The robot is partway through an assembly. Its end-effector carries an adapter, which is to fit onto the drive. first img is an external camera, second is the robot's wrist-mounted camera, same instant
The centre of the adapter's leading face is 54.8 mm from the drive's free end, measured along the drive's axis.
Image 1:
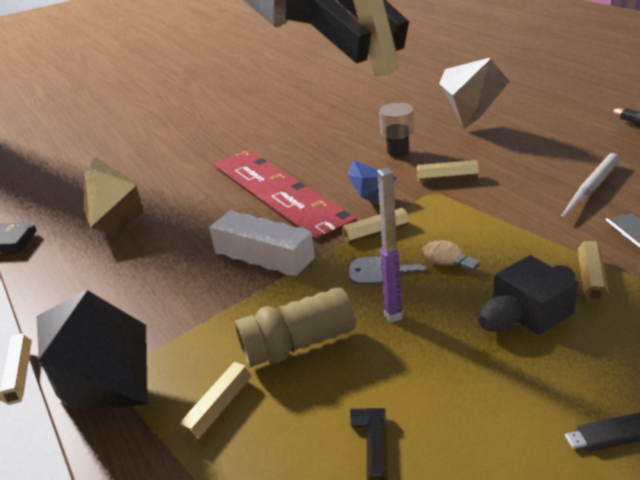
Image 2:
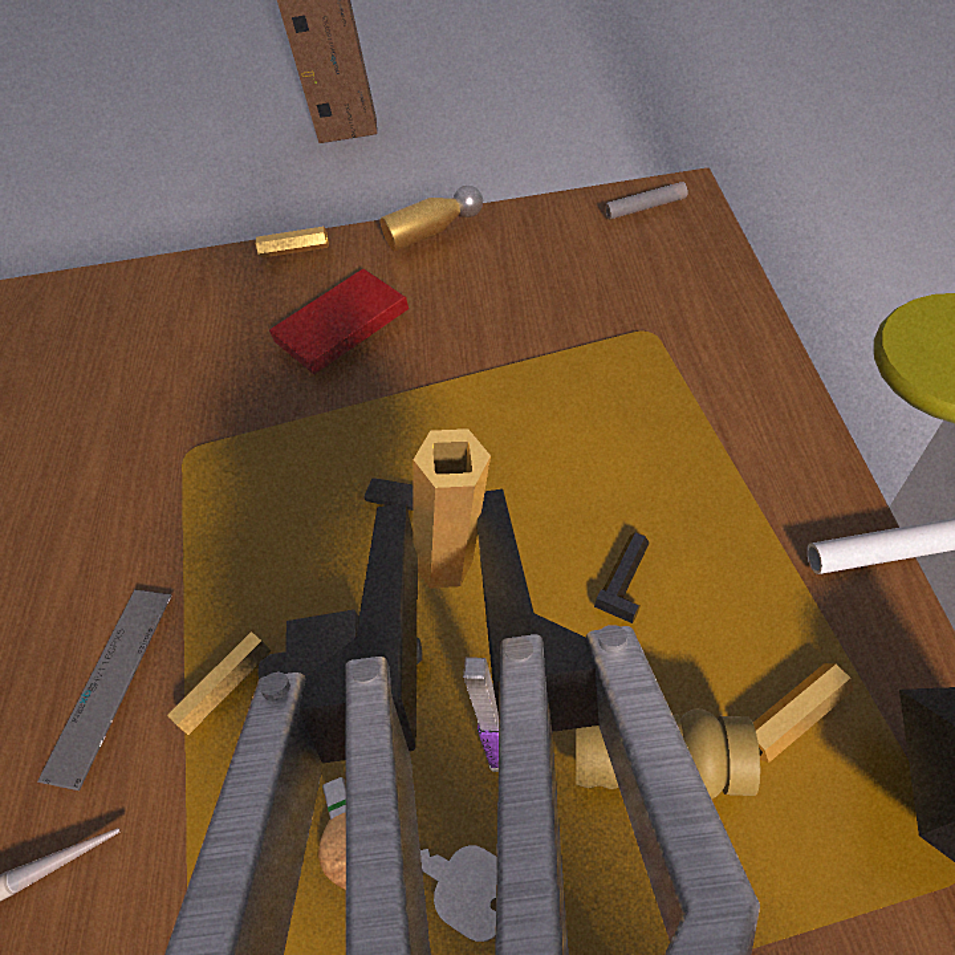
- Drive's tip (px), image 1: [385, 170]
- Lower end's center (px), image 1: [386, 69]
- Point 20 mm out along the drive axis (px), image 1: [383, 135]
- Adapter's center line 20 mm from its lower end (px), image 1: [375, 28]
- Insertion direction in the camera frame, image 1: [0.10, 0.83, 0.55]
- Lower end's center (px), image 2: [443, 563]
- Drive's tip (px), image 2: [474, 667]
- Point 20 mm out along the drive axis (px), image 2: [466, 639]
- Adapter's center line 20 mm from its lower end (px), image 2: [446, 525]
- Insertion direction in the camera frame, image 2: [0.11, 0.58, 0.81]
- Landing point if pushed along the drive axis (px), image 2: [469, 654]
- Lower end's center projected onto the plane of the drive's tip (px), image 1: [391, 172]

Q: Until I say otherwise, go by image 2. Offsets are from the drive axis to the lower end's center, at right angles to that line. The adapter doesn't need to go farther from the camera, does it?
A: No, it doesn't.

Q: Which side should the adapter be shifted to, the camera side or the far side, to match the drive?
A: The camera side, 4.2 mm.

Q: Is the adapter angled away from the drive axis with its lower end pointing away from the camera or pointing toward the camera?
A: Away

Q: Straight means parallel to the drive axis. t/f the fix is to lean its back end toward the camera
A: false

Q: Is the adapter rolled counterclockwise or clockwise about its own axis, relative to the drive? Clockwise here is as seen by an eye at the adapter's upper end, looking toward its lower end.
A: Counterclockwise

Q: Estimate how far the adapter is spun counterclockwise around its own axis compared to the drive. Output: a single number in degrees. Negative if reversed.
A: 11
